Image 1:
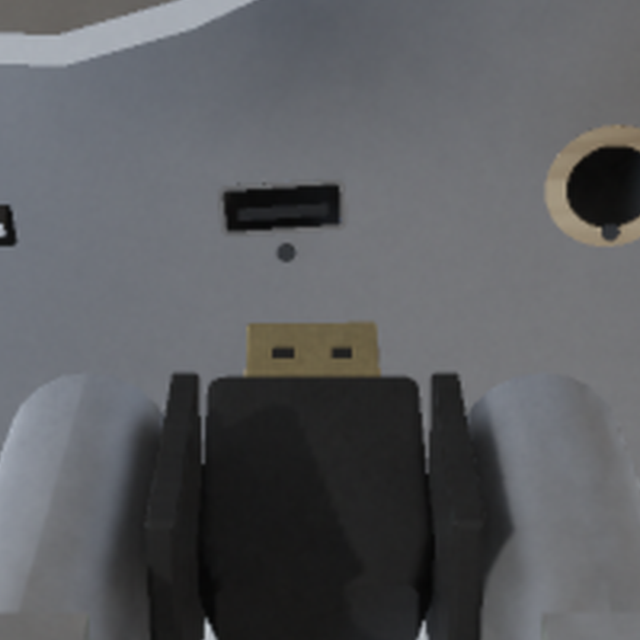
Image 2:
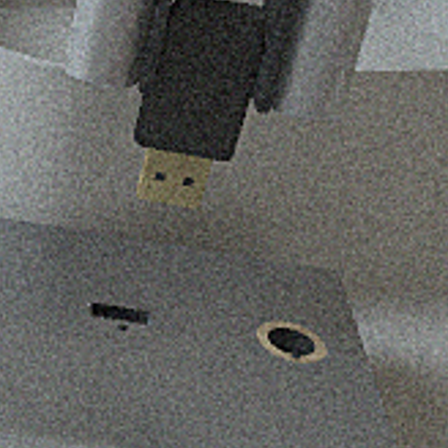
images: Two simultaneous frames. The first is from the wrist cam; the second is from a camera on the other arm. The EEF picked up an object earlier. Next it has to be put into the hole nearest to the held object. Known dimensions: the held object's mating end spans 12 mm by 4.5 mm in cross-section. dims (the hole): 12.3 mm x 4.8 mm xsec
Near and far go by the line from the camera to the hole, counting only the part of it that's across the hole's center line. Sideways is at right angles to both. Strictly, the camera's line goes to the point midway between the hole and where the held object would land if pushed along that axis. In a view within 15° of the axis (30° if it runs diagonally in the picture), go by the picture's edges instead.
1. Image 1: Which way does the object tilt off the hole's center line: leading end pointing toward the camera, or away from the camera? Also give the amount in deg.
0 deg
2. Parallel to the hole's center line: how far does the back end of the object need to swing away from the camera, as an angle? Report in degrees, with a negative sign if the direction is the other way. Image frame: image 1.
0
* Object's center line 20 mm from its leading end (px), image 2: (192, 108)
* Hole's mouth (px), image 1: (282, 208)
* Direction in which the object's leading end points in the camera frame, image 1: [-0.01, -0.59, 0.81]
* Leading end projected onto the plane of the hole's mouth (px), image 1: (309, 204)
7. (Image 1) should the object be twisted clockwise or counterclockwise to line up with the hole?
counterclockwise
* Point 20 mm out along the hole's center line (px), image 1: (281, 301)
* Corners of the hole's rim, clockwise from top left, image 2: (90, 302), (150, 312), (151, 325), (91, 315)
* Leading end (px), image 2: (167, 199)
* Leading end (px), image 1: (311, 342)
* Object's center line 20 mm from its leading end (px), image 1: (314, 463)
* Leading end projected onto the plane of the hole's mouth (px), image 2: (134, 315)
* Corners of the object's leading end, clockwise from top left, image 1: (247, 321), (376, 320), (375, 362), (248, 363)
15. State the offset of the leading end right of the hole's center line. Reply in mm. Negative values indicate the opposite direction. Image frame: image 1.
2.9
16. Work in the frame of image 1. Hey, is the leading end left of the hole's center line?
No
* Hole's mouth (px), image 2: (121, 313)
